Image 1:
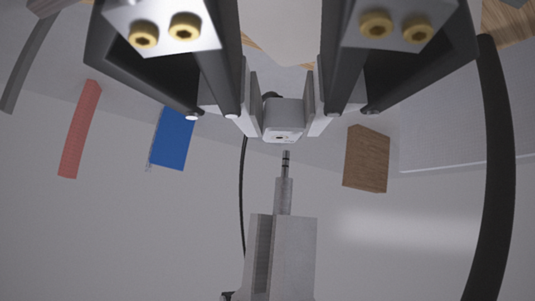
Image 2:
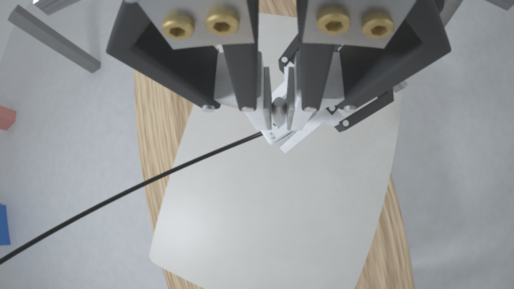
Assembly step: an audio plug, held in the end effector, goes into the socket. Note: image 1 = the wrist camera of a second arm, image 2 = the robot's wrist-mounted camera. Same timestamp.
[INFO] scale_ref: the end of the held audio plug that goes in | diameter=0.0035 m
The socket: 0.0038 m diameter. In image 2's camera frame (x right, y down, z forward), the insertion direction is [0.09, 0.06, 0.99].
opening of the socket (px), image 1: [279, 137]
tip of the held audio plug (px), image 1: [286, 150]
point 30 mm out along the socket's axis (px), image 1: [280, 198]
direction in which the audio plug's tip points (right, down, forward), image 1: [0.09, -0.95, 0.28]
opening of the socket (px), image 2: [275, 123]
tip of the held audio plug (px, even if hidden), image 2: [279, 125]
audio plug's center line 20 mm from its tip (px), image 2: [279, 117]
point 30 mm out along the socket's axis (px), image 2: [274, 116]
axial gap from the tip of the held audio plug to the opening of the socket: 7 mm
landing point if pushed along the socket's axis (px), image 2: [279, 126]
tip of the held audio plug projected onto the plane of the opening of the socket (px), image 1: [286, 137]

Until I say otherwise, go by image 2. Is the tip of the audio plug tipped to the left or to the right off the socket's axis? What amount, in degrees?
0°

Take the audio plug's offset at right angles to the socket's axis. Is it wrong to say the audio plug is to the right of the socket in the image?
No

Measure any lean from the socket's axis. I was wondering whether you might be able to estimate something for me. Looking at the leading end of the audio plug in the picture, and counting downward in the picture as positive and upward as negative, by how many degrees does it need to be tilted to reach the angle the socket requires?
-7°

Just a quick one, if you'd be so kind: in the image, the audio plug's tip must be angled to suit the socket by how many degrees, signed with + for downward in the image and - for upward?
-7°

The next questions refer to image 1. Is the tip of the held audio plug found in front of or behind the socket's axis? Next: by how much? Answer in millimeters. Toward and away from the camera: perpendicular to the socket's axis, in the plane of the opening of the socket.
0 mm
